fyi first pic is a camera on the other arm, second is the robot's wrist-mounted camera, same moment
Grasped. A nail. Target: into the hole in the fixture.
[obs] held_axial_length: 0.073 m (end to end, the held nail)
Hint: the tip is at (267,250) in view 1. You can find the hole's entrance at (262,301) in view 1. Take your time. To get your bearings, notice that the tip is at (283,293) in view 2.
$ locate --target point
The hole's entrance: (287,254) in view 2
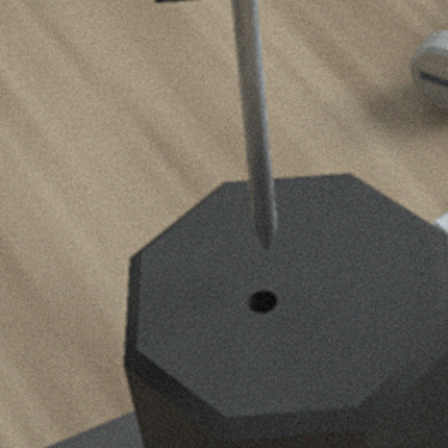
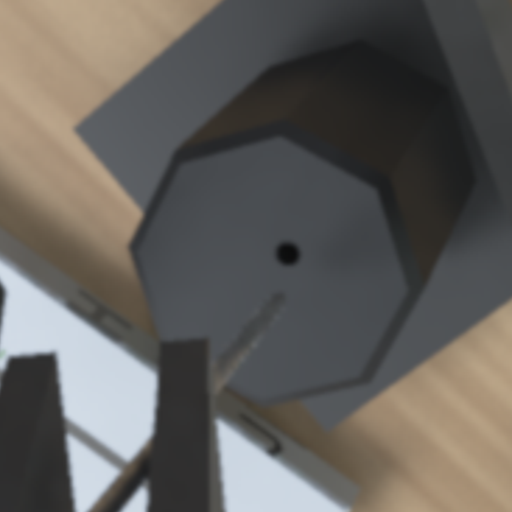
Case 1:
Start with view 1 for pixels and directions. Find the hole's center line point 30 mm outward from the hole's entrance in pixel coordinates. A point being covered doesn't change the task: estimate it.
(223,44)
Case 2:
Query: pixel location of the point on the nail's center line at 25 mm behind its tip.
(247,36)
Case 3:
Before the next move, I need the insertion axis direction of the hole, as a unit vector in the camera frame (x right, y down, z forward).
[0.03, 0.70, 0.71]
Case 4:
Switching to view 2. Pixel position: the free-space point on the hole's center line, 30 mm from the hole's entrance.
(209,360)
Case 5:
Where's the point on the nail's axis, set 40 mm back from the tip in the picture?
(151,454)
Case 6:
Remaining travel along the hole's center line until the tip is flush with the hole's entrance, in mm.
3.2 mm
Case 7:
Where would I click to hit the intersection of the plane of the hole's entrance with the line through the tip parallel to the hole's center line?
(290,283)
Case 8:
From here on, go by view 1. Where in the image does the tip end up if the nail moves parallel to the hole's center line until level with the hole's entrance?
(270,273)
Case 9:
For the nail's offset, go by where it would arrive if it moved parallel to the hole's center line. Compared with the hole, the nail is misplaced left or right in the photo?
Right
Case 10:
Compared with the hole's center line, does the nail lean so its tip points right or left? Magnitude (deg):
left, 2°
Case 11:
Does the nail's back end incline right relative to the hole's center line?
yes
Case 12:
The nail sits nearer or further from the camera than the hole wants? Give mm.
Further, 2.9 mm.
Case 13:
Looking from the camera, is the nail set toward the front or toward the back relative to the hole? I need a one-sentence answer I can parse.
It is set toward the back.
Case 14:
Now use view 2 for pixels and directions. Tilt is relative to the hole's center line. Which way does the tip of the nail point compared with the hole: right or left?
Right
